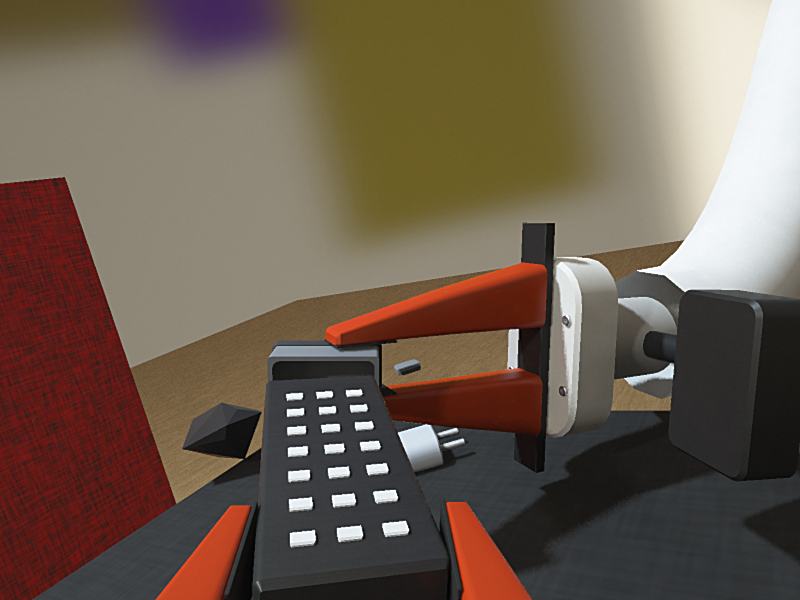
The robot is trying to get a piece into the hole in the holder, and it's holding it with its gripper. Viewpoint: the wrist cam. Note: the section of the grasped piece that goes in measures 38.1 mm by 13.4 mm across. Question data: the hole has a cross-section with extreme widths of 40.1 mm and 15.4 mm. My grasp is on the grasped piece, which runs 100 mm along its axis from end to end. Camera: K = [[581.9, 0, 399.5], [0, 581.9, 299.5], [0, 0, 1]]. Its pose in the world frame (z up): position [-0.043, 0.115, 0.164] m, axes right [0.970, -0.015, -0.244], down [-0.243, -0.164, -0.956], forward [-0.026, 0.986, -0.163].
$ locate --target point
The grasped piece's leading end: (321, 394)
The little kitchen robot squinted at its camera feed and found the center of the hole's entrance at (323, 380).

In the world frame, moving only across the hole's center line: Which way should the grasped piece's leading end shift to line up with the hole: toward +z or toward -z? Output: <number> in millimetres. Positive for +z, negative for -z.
-1

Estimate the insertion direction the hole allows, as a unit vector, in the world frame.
[-0.04, 1.00, -0.02]

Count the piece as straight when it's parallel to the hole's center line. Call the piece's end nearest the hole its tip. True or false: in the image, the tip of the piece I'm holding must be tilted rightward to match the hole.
True

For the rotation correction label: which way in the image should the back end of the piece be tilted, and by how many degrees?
Left, 9.9°

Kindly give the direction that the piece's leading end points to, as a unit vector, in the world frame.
[-0.16, 0.98, 0.12]

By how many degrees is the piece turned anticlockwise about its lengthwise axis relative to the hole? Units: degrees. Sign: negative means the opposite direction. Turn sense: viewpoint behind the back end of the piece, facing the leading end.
0.0

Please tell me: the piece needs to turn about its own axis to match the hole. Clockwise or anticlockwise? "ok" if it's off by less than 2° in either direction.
ok

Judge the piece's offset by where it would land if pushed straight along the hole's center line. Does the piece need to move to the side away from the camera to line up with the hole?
Yes

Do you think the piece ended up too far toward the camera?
Yes

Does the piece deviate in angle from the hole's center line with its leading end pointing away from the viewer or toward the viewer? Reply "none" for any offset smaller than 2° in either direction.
toward

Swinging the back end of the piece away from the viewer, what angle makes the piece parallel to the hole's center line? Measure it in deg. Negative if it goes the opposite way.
-3.2
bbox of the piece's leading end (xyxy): [269, 377, 371, 411]
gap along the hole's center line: 24 mm
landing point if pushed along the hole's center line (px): (326, 376)
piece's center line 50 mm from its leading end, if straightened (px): (305, 450)
